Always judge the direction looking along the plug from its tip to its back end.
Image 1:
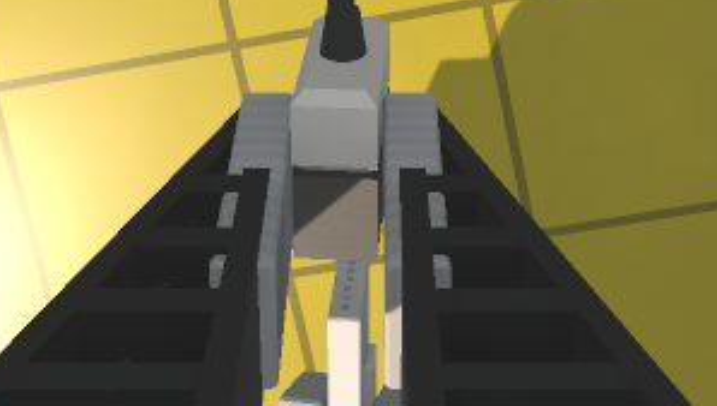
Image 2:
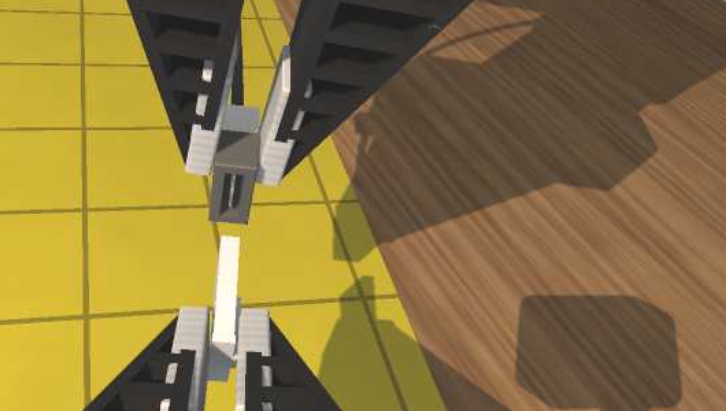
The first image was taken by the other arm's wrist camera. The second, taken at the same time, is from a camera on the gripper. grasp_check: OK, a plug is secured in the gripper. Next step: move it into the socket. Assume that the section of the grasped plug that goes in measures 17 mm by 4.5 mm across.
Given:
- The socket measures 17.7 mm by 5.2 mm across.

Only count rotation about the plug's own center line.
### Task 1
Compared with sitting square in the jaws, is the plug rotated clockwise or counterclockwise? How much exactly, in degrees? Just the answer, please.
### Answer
counterclockwise, 5°

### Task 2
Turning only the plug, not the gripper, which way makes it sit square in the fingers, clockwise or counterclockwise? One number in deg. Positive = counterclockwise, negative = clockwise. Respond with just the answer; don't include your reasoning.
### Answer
-5
